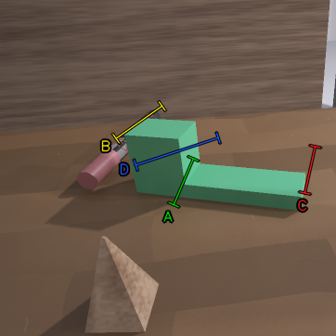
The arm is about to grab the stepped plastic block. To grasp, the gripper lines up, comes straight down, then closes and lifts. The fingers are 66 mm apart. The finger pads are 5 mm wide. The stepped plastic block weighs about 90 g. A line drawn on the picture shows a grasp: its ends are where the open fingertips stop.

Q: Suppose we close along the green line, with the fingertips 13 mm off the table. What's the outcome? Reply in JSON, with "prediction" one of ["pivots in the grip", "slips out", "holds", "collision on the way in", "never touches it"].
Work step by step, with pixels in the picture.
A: Open fingertips: (173, 204) and (193, 158)
Way in: clear.
The fingers overlap it by 36 mm from their tips.
Width at the pads: 32 mm
Once gripped, the pads press on it head-on.
Weight: about 90 g
Center of mass: (192, 166), 5 mm horizontally from the middle of where it's gripped
The pads can hold that.
Answer: {"prediction": "holds"}
